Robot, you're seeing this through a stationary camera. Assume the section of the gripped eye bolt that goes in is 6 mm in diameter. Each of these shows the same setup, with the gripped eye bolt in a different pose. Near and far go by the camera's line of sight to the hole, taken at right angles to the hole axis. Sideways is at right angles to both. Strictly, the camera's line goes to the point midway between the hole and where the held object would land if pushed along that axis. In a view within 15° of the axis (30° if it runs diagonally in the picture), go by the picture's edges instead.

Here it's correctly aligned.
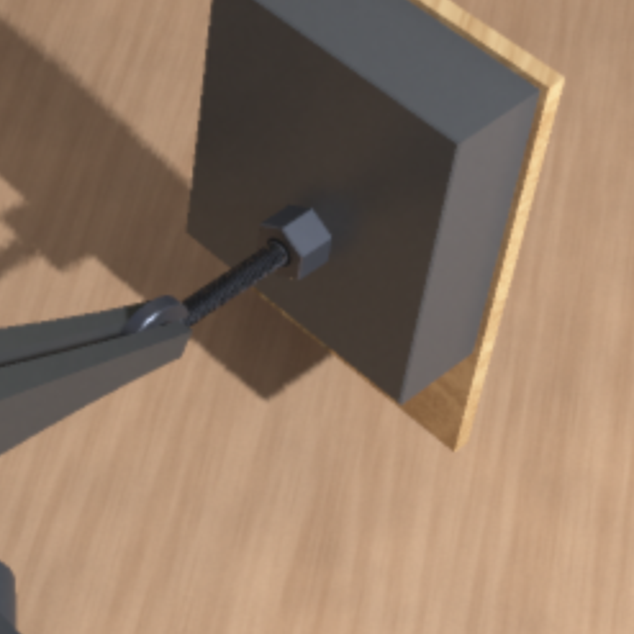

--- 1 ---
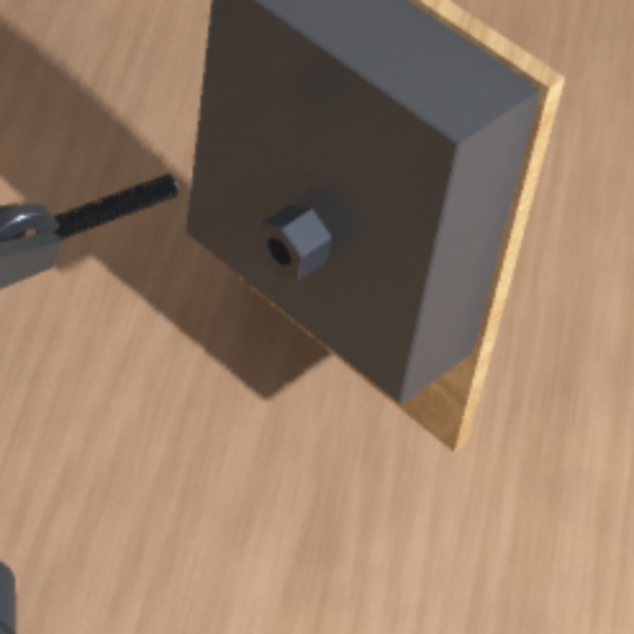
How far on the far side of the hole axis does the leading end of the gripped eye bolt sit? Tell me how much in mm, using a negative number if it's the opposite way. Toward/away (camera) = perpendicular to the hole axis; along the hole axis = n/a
2.8

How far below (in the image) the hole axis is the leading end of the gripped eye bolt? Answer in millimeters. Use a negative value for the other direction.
-25.6

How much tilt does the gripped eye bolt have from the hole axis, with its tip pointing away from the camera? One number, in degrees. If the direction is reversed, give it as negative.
-8.2
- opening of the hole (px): x=278, y=252
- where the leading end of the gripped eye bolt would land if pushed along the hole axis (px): x=211, y=161
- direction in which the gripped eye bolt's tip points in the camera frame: [0.89, -0.33, 0.31]
